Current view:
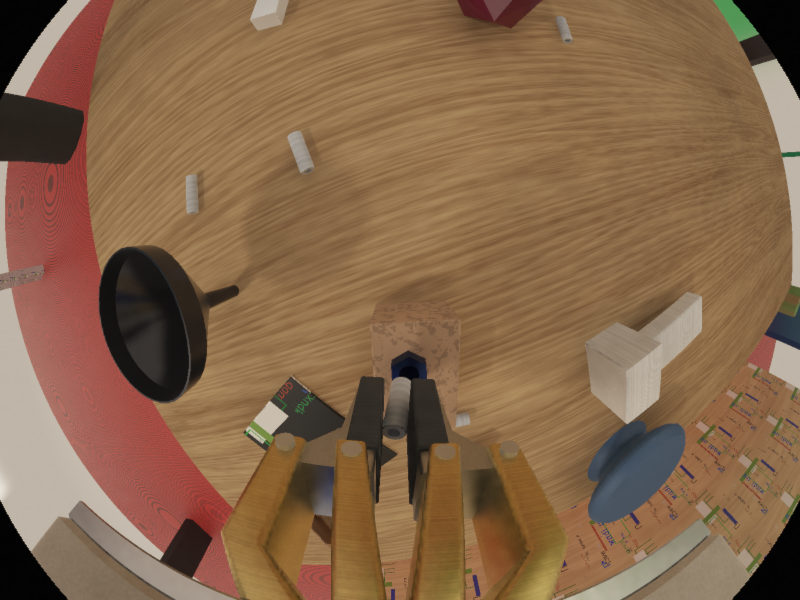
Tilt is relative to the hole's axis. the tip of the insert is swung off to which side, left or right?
right
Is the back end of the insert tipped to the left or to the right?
left
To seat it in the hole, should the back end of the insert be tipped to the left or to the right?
right
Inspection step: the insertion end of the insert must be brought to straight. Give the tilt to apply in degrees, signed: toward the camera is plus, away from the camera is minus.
-12°
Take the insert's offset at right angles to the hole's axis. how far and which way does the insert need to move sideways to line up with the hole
3.1 mm right
